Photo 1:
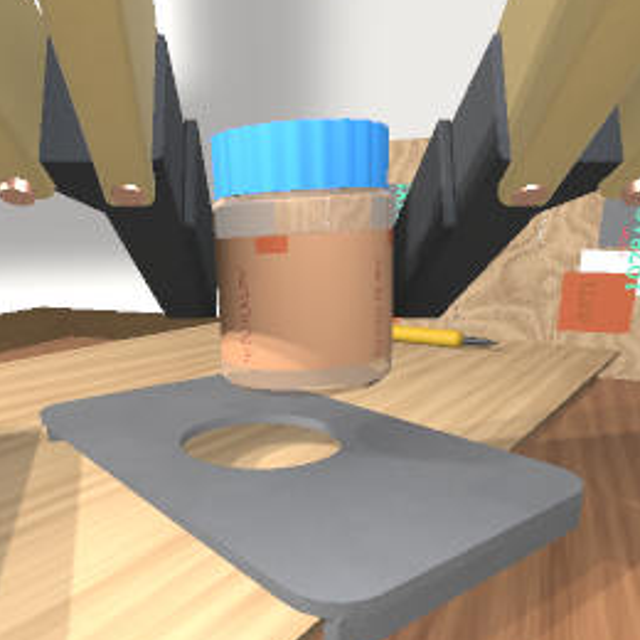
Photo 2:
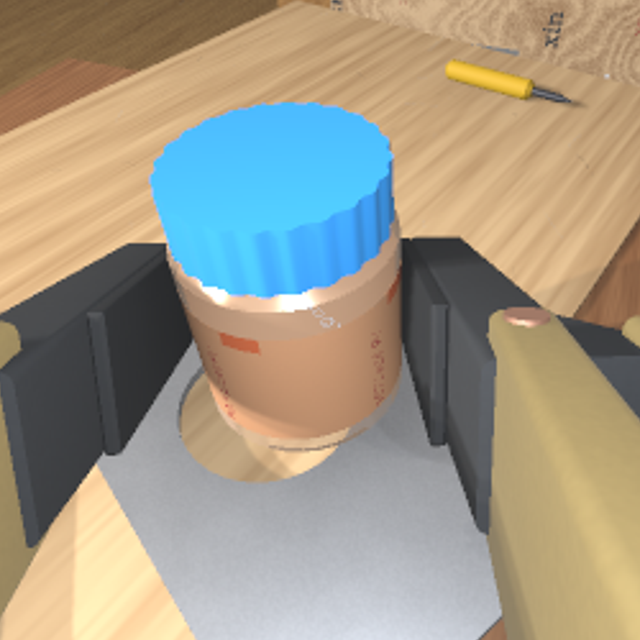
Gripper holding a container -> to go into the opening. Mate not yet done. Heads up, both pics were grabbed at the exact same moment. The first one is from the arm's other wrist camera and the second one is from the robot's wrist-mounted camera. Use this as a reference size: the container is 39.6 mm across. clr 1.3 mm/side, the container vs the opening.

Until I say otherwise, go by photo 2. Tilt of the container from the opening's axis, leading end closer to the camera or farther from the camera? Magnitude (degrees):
closer, 1°
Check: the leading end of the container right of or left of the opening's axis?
right
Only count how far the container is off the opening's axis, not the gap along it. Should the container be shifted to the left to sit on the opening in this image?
Yes
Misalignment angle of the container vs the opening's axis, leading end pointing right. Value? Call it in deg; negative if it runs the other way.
2
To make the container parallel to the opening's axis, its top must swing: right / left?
right
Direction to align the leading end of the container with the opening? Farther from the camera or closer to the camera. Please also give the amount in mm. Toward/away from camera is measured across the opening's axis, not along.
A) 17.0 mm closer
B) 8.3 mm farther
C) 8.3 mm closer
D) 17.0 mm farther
B
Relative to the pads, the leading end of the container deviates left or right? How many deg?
right, 3°
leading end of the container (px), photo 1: (307, 377)
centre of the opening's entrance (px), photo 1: (261, 437)
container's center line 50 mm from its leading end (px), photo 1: (299, 150)
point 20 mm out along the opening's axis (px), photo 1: (260, 361)
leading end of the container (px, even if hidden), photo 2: (308, 375)
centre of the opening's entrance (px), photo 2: (267, 402)
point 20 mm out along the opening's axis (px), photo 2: (257, 346)
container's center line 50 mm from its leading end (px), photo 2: (274, 175)
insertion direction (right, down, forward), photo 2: [0.02, 0.73, 0.68]
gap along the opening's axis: 17.6 mm
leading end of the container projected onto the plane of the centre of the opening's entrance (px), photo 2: (313, 424)
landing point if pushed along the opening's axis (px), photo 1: (306, 446)
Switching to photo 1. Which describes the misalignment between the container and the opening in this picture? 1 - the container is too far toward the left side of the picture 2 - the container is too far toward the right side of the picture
2
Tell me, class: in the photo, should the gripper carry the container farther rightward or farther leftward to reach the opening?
It should carry it farther leftward.
